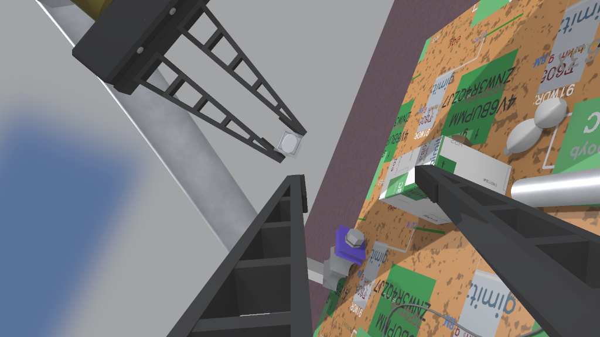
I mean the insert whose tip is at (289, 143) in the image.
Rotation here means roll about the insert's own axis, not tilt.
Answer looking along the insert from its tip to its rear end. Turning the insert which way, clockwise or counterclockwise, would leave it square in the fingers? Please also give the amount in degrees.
clockwise, 17°
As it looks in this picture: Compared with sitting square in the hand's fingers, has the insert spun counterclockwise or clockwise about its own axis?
counterclockwise
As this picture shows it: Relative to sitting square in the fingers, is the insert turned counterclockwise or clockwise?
counterclockwise
